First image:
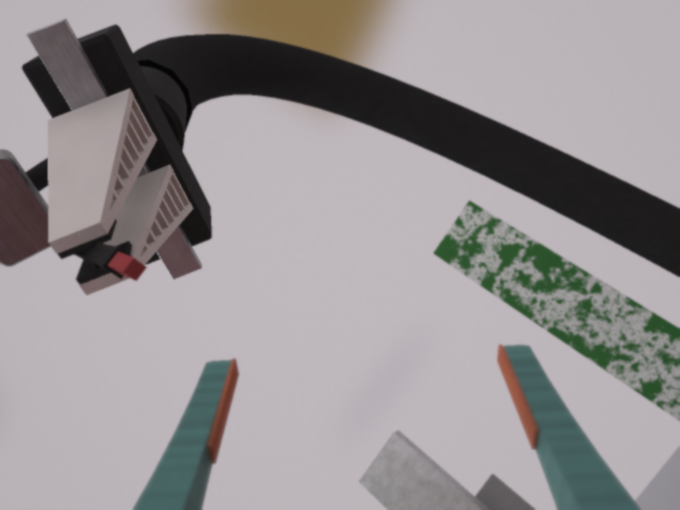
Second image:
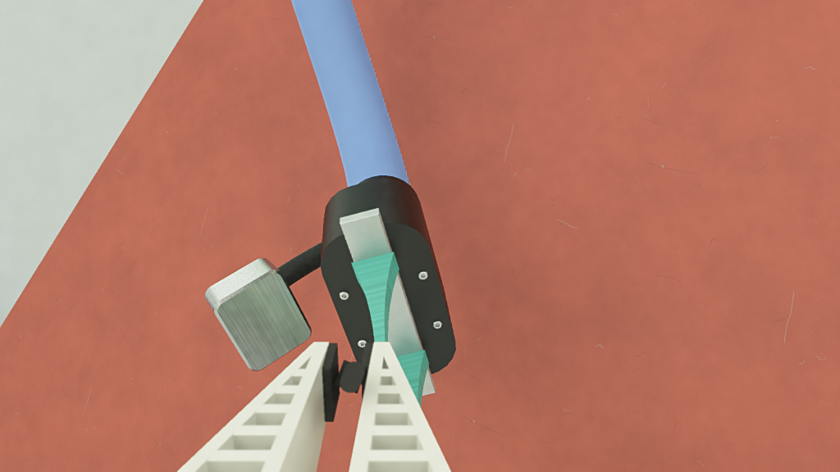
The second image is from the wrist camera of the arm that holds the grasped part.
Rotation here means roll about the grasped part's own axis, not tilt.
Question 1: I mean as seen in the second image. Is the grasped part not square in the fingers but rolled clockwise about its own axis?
yes
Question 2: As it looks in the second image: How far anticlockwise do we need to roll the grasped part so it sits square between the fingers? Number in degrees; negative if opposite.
20
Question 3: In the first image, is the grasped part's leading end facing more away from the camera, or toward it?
toward
